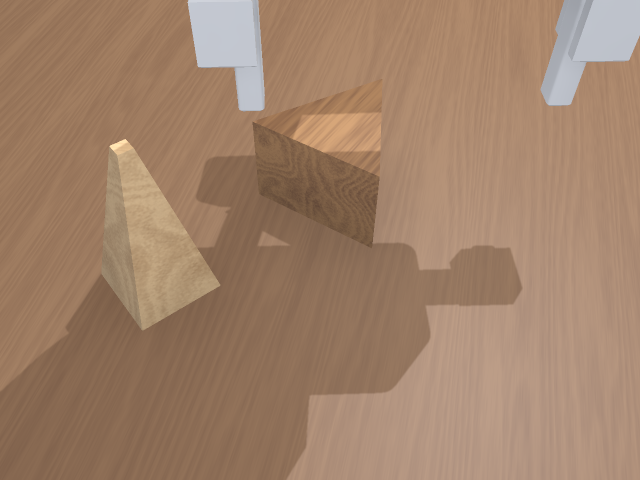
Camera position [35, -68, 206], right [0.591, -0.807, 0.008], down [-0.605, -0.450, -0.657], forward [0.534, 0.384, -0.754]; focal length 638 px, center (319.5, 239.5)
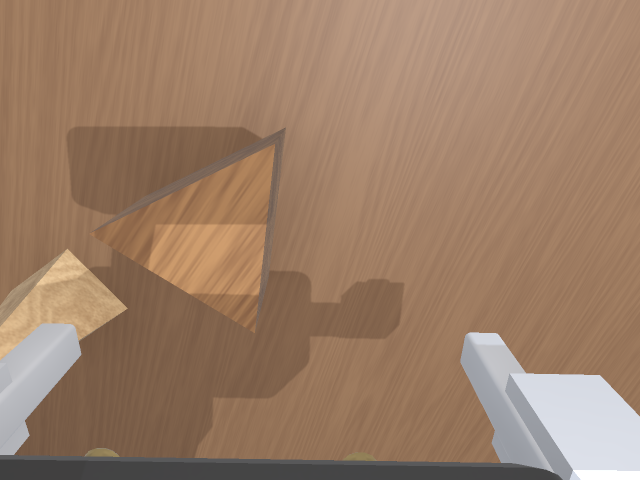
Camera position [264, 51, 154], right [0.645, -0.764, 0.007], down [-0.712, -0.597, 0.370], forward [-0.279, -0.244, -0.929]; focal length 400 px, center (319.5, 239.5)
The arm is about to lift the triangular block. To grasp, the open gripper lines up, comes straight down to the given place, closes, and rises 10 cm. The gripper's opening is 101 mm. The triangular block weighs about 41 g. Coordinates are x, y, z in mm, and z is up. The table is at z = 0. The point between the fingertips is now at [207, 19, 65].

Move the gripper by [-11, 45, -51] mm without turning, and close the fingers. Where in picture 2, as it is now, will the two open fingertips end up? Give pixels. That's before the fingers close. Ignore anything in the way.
[31, 206] and [309, 214]

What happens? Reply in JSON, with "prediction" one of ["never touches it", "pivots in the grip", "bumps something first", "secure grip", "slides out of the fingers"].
{"prediction": "secure grip"}
